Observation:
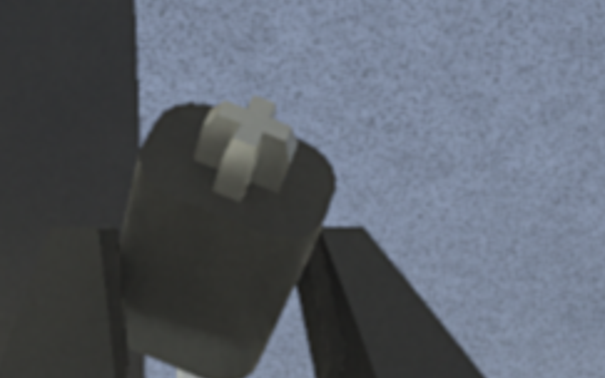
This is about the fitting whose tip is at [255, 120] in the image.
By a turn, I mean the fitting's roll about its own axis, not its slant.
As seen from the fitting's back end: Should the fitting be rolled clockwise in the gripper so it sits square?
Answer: yes

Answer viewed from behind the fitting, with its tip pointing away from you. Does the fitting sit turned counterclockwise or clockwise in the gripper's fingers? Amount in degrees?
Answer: counterclockwise, 26 deg

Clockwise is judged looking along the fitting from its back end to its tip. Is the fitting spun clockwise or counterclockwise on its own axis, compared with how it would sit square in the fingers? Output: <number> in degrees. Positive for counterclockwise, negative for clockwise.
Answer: 26
